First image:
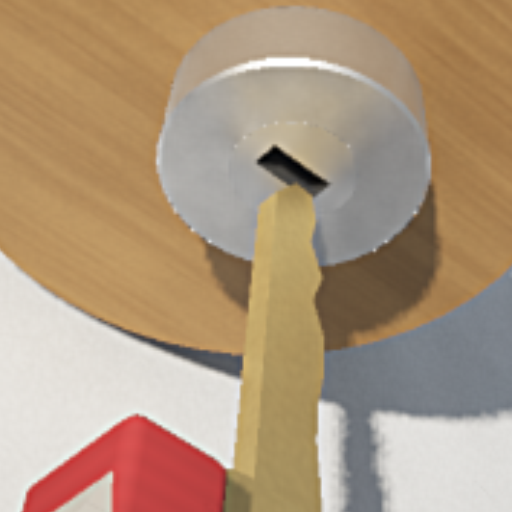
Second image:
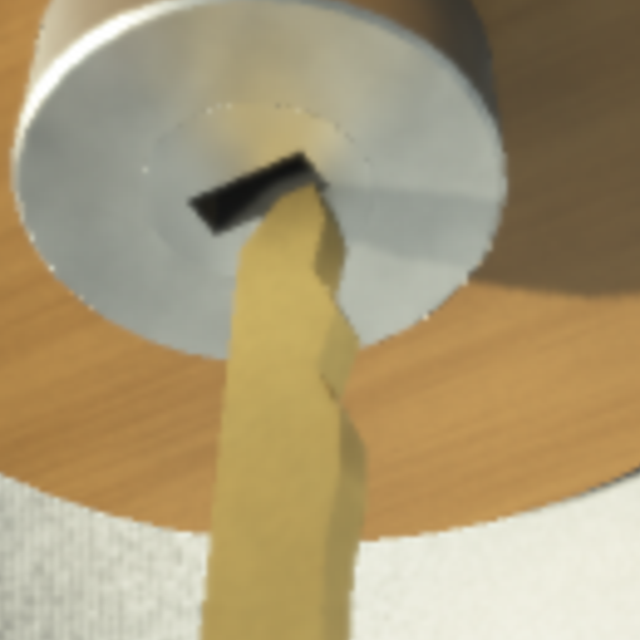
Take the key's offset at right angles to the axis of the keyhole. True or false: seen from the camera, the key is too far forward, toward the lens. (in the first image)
False
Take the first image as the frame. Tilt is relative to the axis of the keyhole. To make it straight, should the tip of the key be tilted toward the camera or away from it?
The tip should be tilted 2.1° toward the camera.
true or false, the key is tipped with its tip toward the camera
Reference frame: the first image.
false
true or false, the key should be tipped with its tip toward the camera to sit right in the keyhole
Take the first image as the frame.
true
